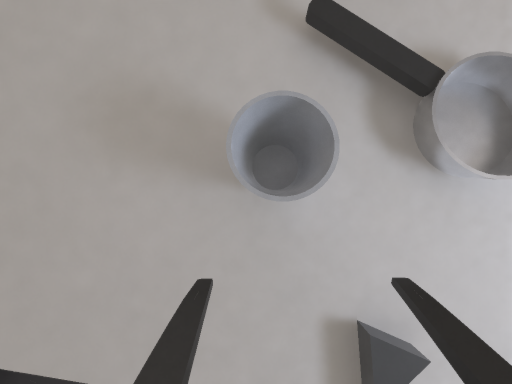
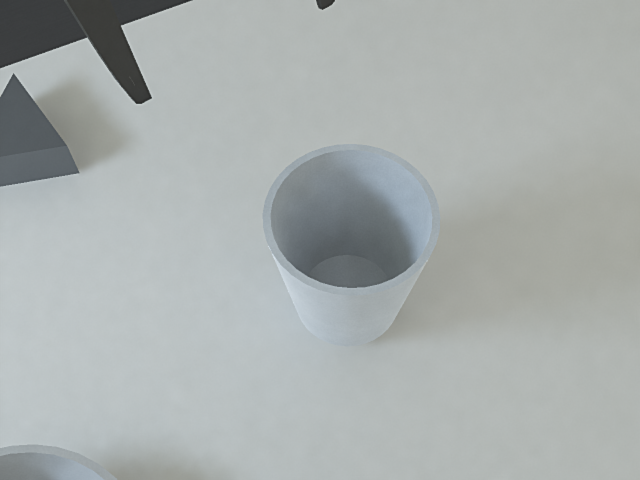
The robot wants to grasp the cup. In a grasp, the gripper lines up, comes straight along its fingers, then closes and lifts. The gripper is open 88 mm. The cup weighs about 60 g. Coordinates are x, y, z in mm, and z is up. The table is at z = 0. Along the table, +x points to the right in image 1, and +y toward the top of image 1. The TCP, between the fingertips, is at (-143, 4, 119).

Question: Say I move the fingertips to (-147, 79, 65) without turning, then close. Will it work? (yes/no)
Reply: yes
